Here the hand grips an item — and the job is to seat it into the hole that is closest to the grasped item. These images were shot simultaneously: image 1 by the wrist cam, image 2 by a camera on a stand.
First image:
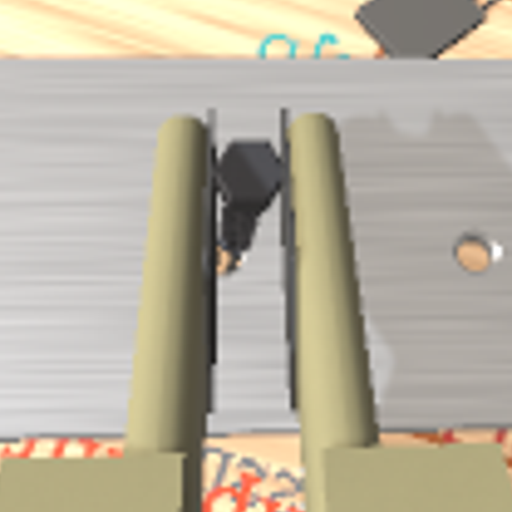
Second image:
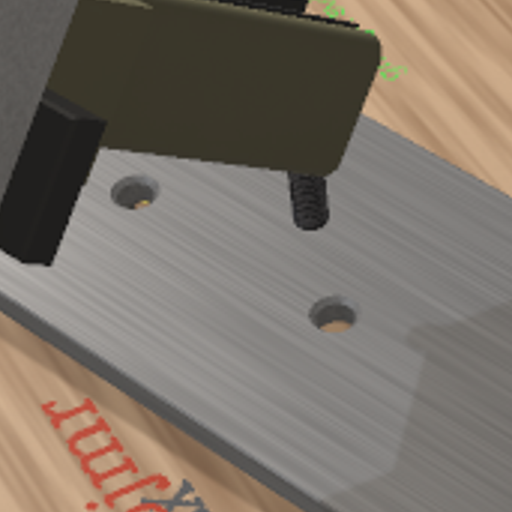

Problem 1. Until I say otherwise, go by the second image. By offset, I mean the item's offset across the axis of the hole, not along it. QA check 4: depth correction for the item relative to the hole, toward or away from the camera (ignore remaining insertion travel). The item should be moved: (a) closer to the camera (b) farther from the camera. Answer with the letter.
b
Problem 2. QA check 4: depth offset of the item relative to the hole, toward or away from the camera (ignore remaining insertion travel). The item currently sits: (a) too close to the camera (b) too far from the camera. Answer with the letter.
a
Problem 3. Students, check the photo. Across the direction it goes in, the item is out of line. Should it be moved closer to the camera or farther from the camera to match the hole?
Farther
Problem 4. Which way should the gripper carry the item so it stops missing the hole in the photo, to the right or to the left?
It should carry it to the right.
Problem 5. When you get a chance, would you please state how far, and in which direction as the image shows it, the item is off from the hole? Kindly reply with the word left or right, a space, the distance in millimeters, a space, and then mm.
left 2.4 mm
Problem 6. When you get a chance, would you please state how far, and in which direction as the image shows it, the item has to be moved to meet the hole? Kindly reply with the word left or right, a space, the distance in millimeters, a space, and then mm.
right 2.4 mm
